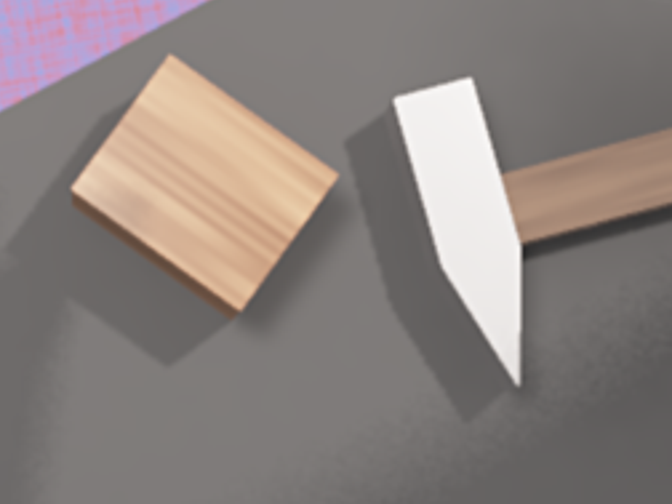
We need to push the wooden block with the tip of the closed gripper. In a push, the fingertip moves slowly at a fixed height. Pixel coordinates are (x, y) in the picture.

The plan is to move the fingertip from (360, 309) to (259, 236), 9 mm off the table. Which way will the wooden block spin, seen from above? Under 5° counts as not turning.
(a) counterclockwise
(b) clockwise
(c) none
c

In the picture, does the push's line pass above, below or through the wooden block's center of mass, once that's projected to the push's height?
Through it

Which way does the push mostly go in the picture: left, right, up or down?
left
